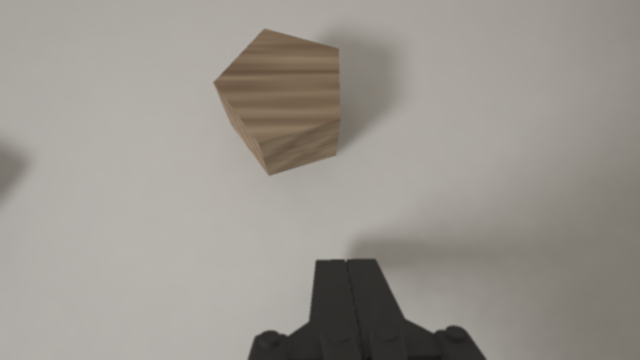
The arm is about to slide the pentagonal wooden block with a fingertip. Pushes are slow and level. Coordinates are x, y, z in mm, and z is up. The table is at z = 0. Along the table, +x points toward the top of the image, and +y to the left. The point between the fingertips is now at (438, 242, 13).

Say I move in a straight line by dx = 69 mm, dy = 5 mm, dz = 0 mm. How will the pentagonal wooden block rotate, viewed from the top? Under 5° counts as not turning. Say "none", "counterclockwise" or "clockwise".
counterclockwise
